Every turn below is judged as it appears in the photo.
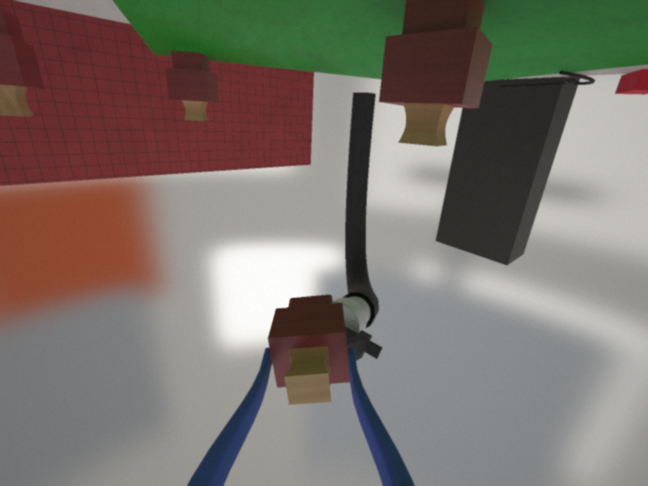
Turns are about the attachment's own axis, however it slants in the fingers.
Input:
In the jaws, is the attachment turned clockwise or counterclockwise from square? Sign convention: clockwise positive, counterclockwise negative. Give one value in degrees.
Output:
-5
